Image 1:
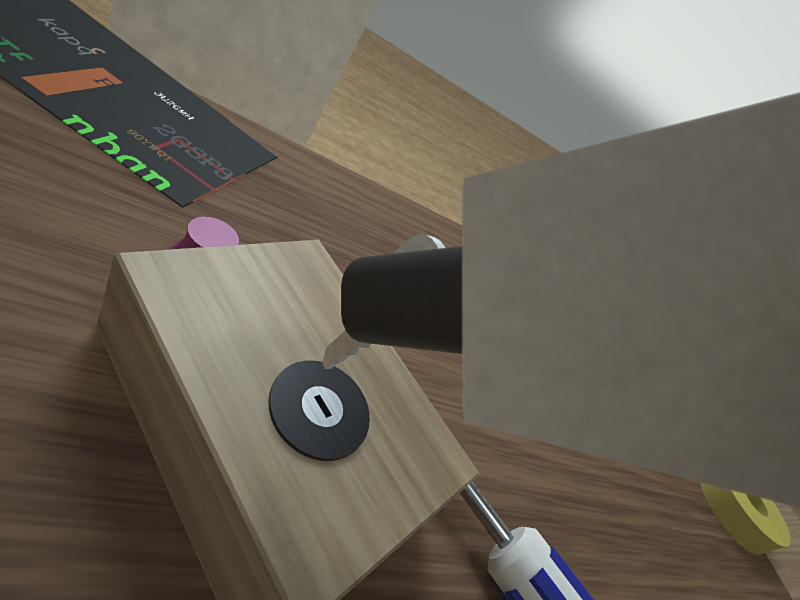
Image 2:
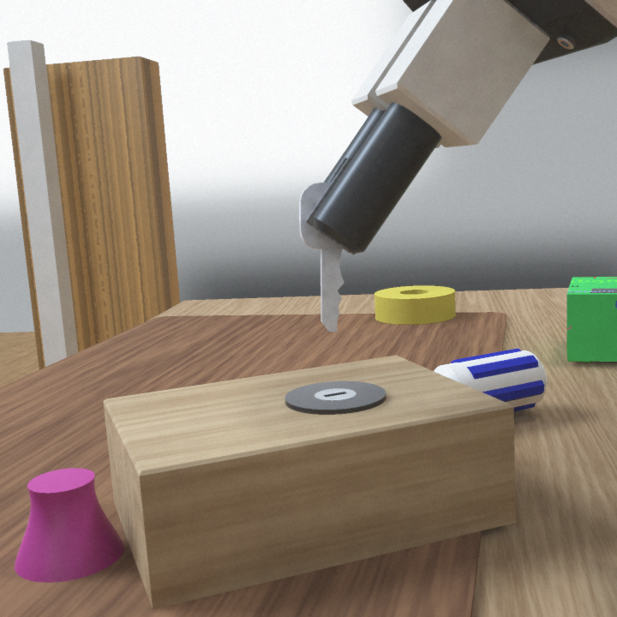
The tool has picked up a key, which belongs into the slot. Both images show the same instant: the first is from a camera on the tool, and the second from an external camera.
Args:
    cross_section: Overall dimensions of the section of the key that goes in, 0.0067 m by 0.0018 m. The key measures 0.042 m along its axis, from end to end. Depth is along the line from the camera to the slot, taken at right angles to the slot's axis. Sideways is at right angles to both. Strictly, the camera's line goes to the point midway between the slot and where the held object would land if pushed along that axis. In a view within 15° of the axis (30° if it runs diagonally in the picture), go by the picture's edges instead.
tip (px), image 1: (326, 365)
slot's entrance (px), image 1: (322, 406)
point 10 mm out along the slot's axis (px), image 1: (338, 388)
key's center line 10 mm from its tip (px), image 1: (350, 344)
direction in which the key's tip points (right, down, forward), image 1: [-0.65, 0.56, 0.52]
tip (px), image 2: (332, 331)
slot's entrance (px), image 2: (335, 394)
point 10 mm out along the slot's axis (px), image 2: (333, 362)
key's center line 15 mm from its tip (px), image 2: (332, 279)
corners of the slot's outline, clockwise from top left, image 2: (322, 395), (344, 391), (347, 393), (325, 397)
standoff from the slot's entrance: 21 mm
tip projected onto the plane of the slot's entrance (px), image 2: (337, 403)
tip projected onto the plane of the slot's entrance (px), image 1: (292, 407)
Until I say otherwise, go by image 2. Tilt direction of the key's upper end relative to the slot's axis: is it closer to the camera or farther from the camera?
farther
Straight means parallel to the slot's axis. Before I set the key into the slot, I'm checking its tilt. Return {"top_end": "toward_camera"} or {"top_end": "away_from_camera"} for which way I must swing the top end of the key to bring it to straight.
{"top_end": "toward_camera"}
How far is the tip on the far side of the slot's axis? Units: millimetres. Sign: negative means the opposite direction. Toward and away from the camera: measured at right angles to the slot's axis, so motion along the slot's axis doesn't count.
-9
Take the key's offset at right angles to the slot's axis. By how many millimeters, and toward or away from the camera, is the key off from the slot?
9 mm toward the camera.
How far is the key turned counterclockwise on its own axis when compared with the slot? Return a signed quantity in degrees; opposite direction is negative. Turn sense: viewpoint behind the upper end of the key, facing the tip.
-11
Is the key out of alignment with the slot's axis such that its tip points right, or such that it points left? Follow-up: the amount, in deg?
3° left
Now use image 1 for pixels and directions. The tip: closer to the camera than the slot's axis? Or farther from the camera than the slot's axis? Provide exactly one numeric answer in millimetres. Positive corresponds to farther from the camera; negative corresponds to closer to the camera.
-7
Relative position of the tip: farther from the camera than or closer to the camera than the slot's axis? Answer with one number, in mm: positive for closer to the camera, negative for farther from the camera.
7
